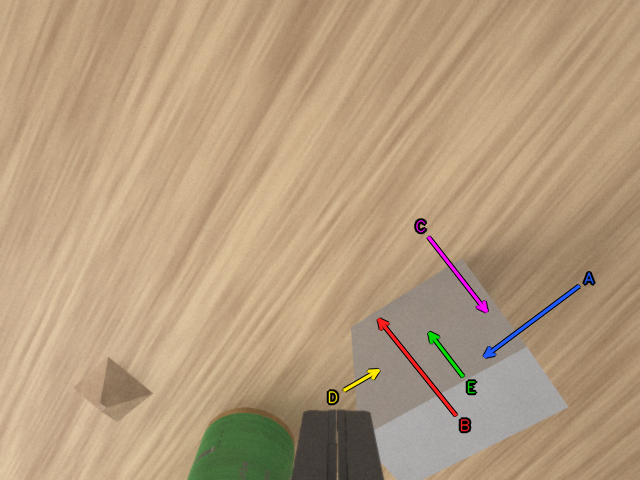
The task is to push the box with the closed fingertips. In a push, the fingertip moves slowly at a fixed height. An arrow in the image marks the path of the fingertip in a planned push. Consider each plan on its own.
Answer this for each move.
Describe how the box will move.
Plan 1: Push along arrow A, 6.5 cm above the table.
It slides along with almost no turn.
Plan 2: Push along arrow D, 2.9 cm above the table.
It slides along with almost no turn.
